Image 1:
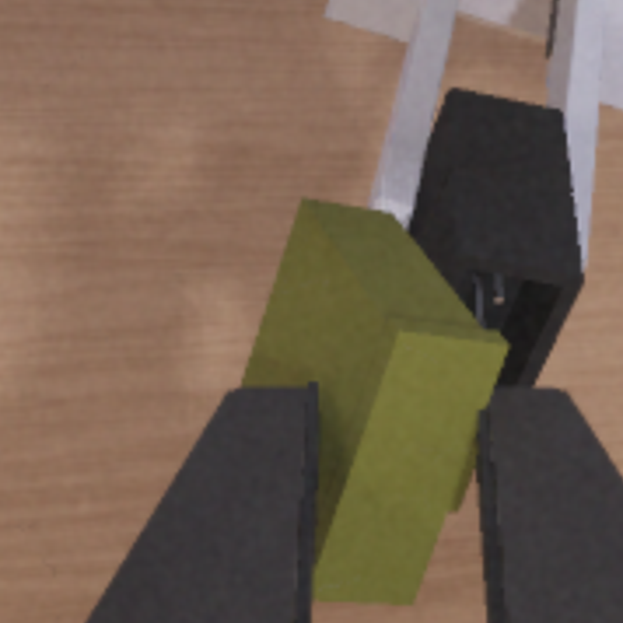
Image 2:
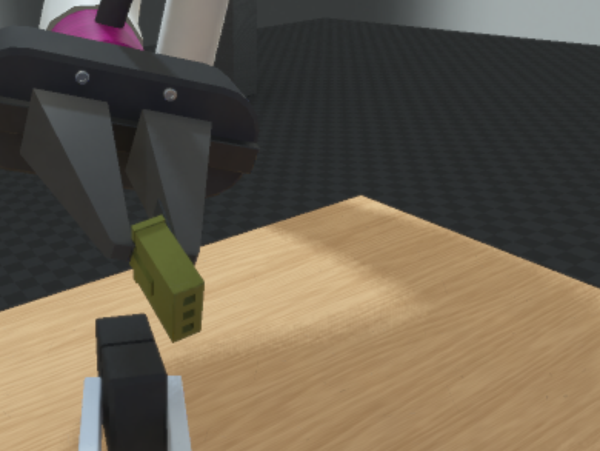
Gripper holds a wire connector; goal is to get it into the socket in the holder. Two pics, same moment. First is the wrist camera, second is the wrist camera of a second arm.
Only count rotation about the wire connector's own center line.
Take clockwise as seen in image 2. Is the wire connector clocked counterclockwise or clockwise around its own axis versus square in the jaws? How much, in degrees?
Counterclockwise, 19.0°
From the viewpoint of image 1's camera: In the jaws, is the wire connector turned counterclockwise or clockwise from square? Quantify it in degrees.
Clockwise, 19.0°
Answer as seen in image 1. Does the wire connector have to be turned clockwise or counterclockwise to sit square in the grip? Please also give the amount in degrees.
Counterclockwise, 19.0°
